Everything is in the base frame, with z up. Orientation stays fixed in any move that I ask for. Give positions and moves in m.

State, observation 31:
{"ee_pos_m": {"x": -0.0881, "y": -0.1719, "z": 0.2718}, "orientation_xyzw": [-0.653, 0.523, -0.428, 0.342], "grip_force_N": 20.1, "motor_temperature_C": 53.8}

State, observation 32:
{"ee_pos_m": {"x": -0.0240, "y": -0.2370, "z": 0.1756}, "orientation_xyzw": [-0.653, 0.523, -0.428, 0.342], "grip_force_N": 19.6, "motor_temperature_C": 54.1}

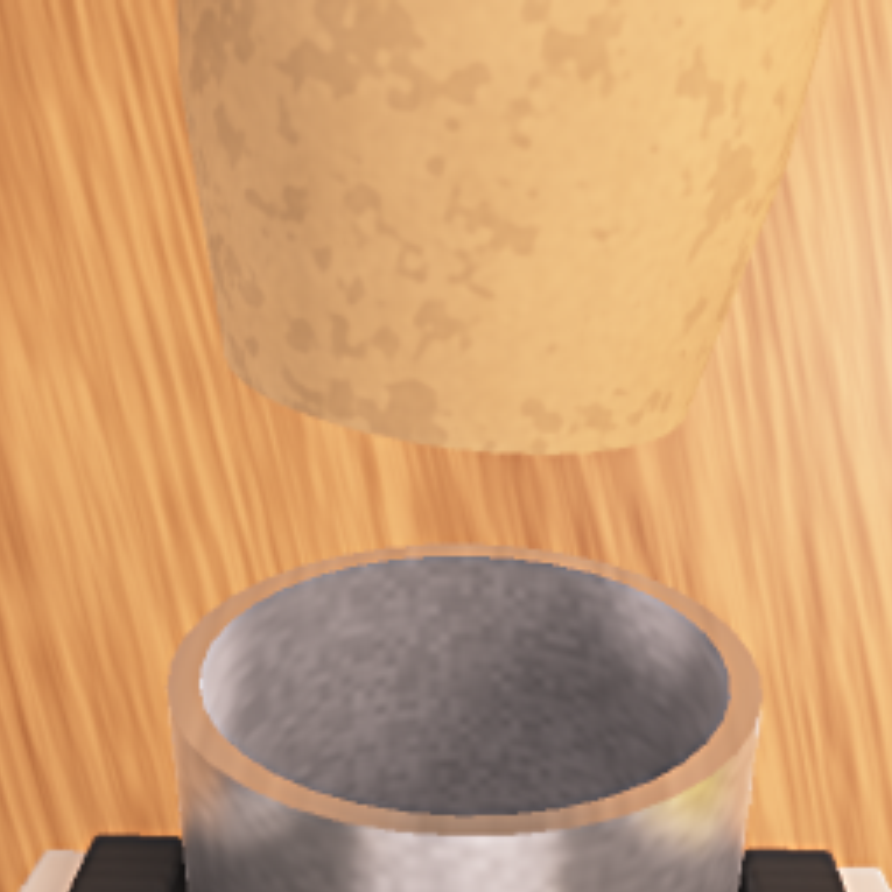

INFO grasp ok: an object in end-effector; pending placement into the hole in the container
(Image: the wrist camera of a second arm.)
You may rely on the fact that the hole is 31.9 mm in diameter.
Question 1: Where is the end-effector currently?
{"x": -0.0240, "y": -0.2370, "z": 0.1756}
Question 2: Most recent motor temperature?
54.1 C
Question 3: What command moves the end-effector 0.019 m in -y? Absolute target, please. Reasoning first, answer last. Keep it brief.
Now at {"x": -0.0240, "y": -0.2370, "z": 0.1756}
Move by {"x": 0.0000, "y": -0.0190, "z": 0.0000}
x: -0.0240 + 0.0000 = -0.0240
y: -0.2370 - 0.0190 = -0.2560
z: 0.1756 + 0.0000 = 0.1756
So: {"x": -0.0240, "y": -0.2560, "z": 0.1756}
